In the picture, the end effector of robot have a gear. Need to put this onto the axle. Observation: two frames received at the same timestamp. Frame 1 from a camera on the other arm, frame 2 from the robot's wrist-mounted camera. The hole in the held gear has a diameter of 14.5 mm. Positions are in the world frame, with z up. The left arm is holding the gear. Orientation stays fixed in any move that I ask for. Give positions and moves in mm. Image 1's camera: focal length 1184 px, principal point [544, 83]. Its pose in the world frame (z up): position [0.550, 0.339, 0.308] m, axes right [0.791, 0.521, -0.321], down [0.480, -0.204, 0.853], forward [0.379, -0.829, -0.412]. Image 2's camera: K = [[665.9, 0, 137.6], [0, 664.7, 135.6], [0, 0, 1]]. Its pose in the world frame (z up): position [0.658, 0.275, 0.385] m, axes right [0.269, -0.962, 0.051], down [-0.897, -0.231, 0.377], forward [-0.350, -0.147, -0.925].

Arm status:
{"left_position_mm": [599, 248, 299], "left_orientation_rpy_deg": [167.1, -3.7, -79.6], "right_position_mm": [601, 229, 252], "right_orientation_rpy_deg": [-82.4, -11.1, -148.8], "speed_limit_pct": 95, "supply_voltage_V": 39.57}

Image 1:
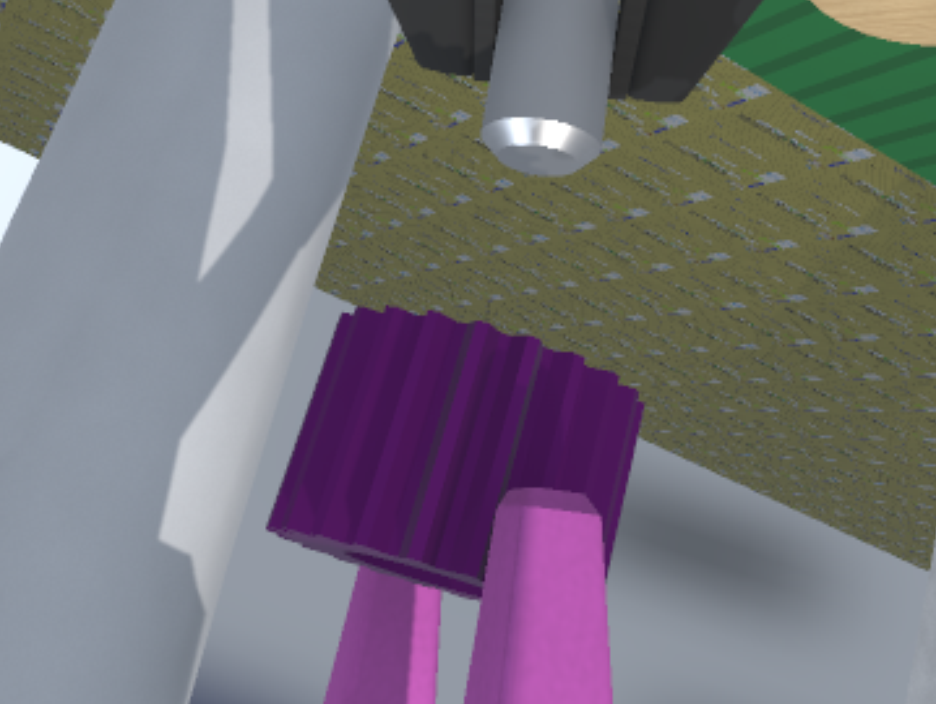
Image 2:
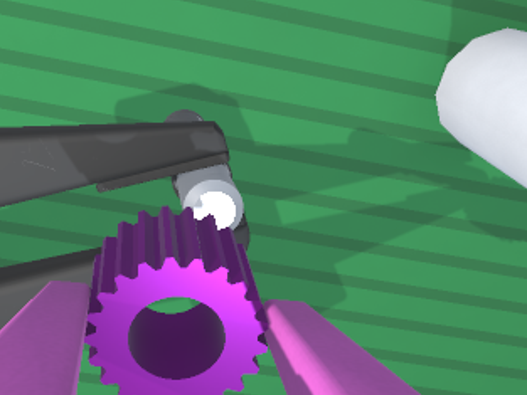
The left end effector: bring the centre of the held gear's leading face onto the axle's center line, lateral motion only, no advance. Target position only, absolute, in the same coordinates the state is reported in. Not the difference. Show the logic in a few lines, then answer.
Now at [599, 248, 299]
Move by [7, -9, 0]
x: 599 + 7 = 606
y: 248 - 9 = 239
z: 299 + 0 = 299
=> [606, 239, 299]
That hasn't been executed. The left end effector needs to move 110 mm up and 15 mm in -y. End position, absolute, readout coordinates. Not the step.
[599, 233, 409]
